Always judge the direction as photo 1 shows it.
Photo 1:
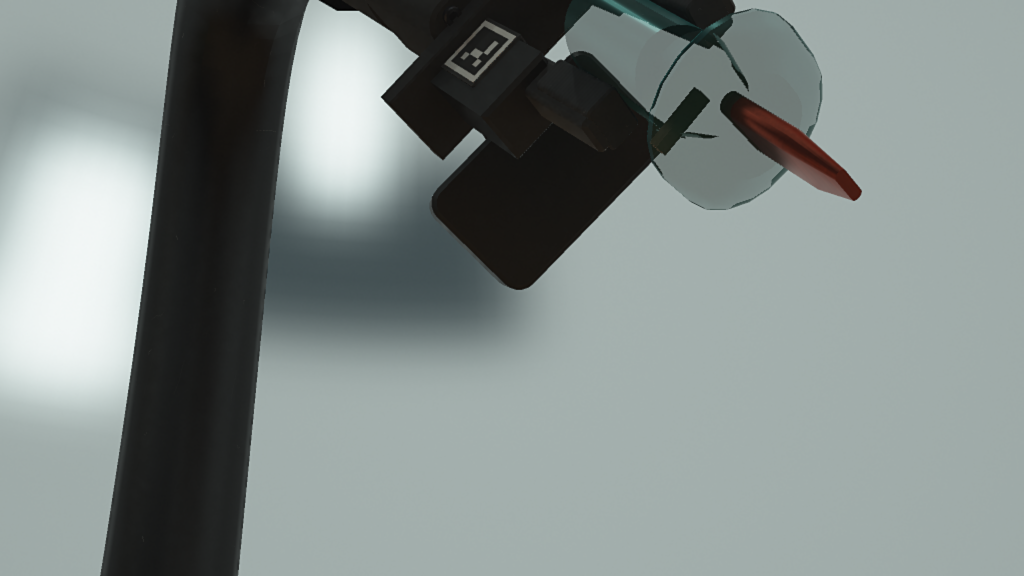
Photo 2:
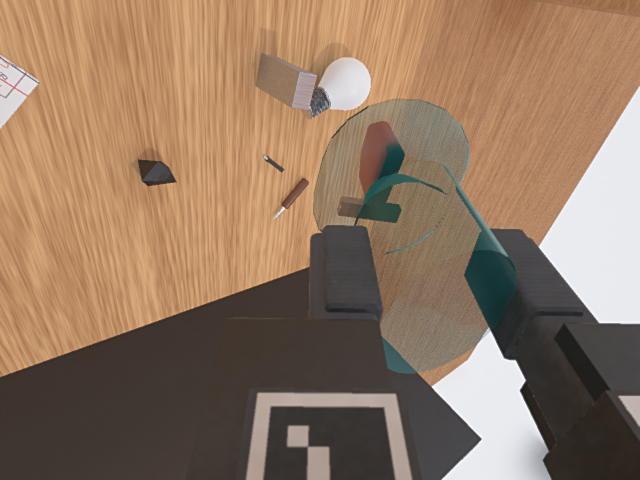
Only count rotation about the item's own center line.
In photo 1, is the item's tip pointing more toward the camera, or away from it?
toward

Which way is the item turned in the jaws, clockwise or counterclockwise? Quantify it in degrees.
10.2° counterclockwise
